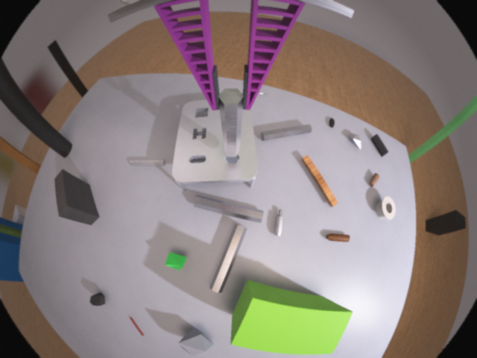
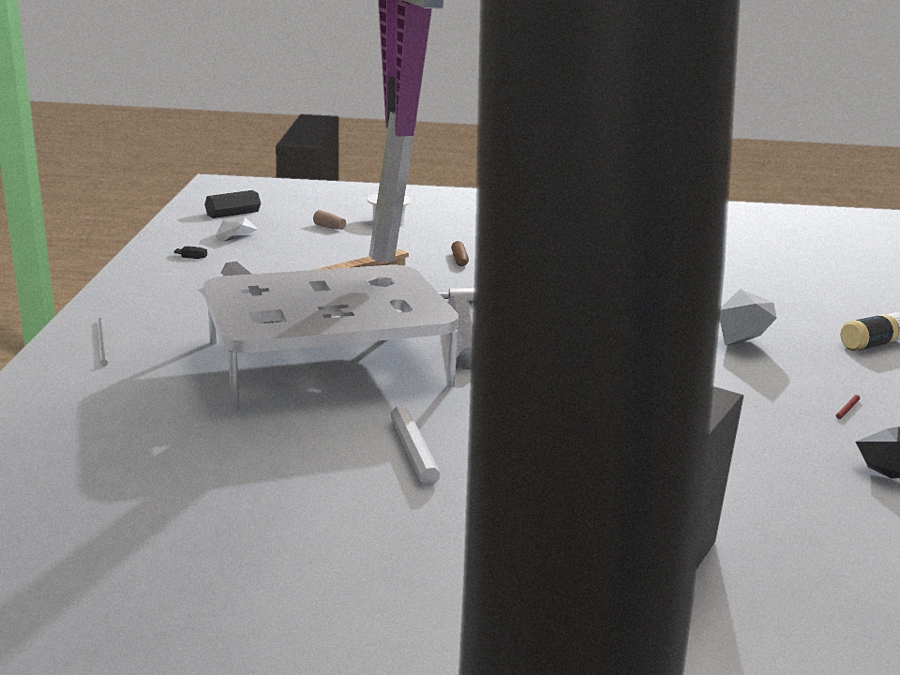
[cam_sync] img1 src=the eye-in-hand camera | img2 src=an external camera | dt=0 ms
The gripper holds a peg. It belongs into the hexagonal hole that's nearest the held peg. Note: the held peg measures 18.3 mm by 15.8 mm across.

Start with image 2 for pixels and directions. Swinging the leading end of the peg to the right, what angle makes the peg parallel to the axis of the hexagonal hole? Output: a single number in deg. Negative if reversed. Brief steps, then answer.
Leading end at (381, 258)
50 mm back along its center line: (392, 186)
If it were straight, that would be at (383, 186)
The difference has a component of 9.1 px to the right
At about 1.51 px/mm, that's 9.1 / 1.51 = 6.0 mm
Its top leans asin(6.0 / 50) = 7° that way, so its leading end points to the left
So: 7

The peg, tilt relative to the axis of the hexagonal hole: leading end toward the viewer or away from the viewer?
Toward

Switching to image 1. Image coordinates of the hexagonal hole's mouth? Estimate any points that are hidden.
(232, 157)

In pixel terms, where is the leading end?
(232, 150)

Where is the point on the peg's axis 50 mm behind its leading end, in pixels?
(231, 129)

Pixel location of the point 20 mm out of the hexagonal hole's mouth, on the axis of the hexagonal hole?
(231, 149)

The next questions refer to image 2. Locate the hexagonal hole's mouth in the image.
(381, 281)

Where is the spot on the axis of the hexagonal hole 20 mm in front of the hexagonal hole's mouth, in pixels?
(381, 253)

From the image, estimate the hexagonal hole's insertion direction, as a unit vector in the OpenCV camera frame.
[-0.05, 0.92, 0.39]

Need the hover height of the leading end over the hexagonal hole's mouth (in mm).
16.9 mm

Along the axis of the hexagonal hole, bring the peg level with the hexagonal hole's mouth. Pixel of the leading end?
(381, 281)

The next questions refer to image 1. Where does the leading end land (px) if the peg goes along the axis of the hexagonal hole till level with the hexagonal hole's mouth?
(232, 157)

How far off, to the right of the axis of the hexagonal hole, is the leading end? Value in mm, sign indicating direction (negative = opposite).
0.1
